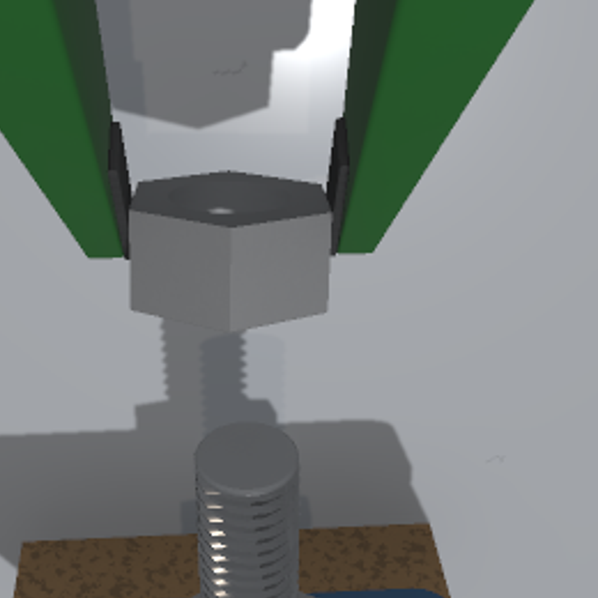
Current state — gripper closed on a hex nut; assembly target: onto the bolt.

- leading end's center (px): (228, 292)
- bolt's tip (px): (246, 454)
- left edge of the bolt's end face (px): (197, 455)
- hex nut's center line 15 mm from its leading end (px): (229, 207)
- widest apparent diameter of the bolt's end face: 98 px
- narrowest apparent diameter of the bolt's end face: 68 px
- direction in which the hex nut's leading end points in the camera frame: [-0.01, 0.96, 0.29]
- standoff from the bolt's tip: 33 mm
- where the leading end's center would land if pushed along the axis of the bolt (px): (232, 441)
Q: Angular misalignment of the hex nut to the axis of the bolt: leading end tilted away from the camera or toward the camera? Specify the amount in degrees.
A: toward, 14 deg
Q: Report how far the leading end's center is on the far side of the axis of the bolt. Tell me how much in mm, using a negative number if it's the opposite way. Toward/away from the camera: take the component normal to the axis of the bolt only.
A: 4
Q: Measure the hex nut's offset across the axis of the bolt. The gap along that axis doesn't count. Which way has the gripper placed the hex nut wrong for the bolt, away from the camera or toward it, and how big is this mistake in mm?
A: Away from the camera, 4 mm.
